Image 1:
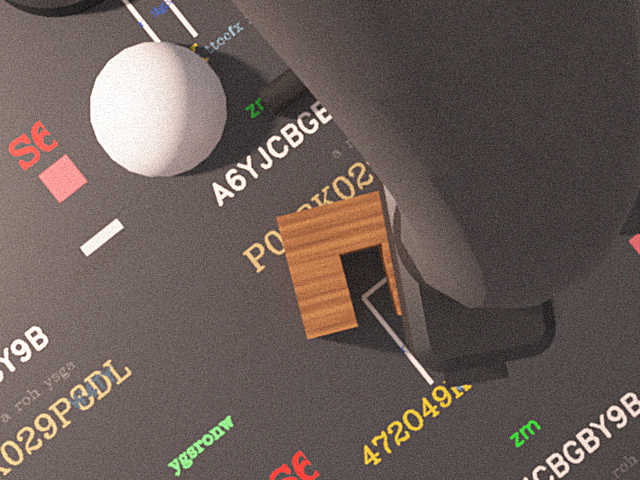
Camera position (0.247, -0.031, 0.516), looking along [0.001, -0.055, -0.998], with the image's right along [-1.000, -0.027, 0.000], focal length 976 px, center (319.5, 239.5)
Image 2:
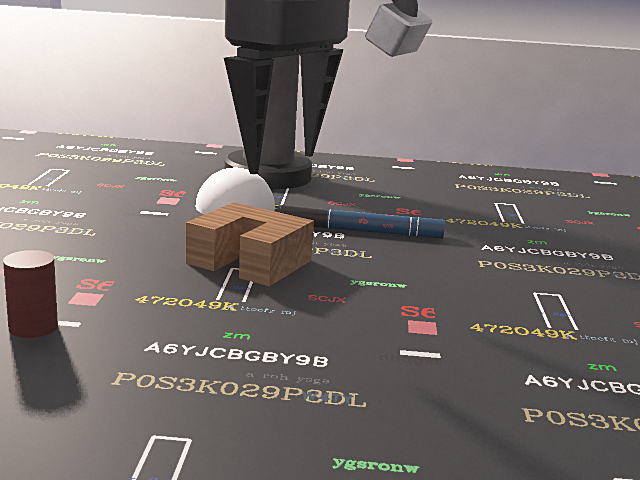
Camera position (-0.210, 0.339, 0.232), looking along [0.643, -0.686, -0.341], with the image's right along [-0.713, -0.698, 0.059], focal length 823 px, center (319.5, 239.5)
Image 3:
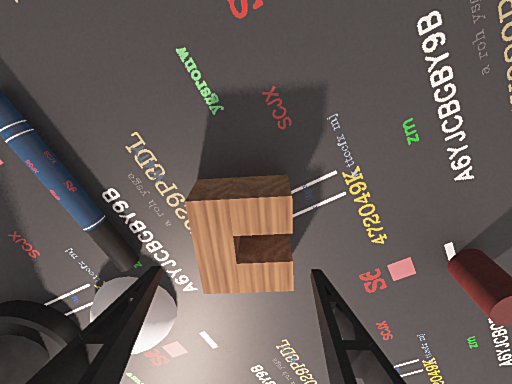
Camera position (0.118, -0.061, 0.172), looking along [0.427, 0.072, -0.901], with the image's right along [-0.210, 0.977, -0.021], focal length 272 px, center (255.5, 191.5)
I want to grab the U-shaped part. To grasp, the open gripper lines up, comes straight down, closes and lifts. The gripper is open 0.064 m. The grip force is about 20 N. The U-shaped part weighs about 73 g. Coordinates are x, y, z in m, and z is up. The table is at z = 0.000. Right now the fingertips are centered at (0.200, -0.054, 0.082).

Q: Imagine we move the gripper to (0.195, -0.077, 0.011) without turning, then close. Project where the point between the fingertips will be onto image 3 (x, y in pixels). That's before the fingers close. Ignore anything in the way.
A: (211, 184)

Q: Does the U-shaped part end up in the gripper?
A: No

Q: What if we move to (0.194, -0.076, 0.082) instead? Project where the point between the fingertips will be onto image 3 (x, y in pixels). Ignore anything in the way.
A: (186, 251)

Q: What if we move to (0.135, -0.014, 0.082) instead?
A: (386, 147)

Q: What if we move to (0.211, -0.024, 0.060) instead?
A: (291, 269)

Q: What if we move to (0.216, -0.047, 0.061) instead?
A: (246, 269)
